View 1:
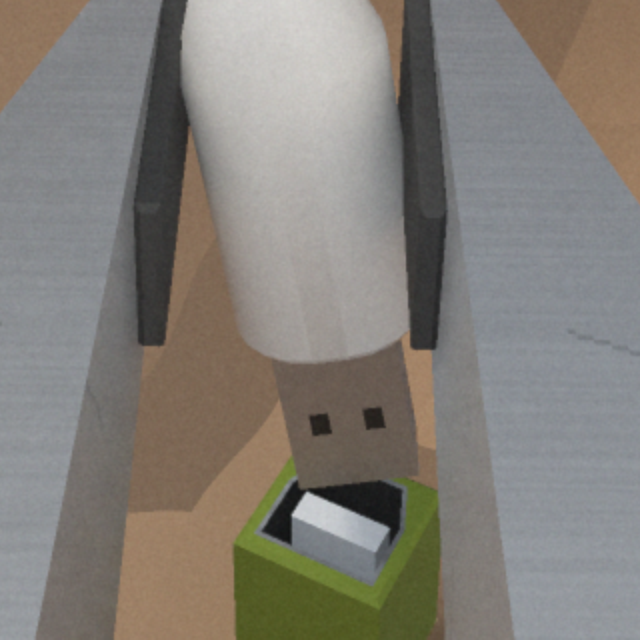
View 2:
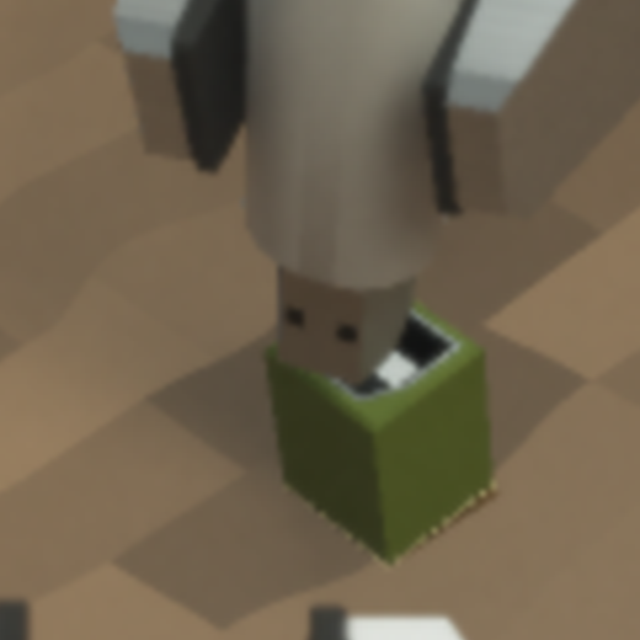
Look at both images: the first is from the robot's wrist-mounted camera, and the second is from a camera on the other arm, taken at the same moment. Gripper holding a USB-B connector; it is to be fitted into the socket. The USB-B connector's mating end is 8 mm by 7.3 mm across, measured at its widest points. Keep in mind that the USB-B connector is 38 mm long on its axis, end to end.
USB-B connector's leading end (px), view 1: (359,444)
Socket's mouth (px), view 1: (340,514)
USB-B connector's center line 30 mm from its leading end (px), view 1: (287,79)
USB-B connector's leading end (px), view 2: (336,333)
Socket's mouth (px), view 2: (372,346)
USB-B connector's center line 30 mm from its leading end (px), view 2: (357,28)
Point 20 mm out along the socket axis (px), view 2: (348,126)
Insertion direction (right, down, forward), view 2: [0.10, 0.66, 0.74]
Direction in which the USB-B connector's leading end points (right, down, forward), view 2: [-0.02, 0.56, 0.83]
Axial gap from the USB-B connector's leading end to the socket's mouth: 3.7 mm
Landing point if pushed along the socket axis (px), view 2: (341,371)
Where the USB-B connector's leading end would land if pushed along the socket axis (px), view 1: (358,480)

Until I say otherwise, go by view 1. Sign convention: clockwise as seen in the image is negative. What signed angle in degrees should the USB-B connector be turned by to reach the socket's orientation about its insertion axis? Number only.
-27

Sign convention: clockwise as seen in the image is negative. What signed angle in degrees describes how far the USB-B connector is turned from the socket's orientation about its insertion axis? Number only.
27

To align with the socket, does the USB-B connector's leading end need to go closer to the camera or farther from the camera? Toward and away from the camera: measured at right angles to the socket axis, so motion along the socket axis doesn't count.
Closer

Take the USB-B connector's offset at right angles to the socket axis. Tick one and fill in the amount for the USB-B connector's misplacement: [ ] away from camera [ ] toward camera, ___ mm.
Away from camera, 2.8 mm

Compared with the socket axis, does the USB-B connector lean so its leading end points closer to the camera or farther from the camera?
Closer

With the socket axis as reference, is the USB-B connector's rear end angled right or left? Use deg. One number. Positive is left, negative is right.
10

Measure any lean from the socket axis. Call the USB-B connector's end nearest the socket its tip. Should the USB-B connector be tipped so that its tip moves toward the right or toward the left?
Its tip should move toward the left.
